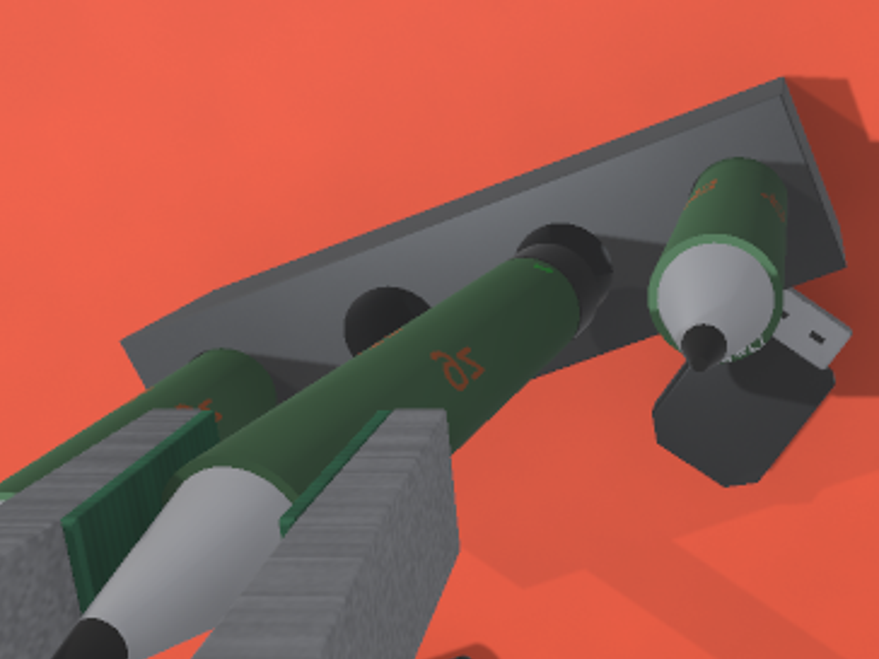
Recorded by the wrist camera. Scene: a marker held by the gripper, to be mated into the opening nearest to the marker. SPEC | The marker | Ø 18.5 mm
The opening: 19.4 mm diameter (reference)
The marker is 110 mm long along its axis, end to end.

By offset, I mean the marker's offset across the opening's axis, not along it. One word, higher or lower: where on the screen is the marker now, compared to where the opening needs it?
lower
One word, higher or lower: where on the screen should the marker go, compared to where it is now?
higher
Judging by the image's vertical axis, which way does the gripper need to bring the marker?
Up
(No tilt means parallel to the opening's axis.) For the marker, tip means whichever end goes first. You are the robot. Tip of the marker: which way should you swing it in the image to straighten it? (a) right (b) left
b
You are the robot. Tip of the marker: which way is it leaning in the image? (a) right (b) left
a
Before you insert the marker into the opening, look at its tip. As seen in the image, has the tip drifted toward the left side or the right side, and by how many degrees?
The right side, 8 degrees
